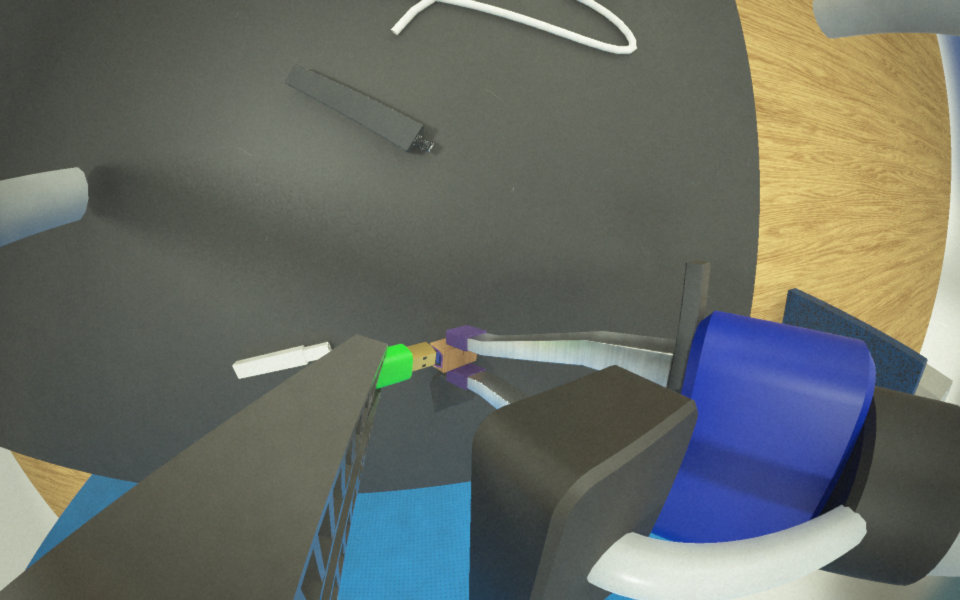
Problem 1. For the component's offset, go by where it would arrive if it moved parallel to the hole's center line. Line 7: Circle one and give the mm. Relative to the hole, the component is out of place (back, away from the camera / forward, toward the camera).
Forward, toward the camera, 30 mm
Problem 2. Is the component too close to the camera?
Yes.
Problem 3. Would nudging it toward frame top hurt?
Yes
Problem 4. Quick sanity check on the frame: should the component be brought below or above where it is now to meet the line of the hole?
Below
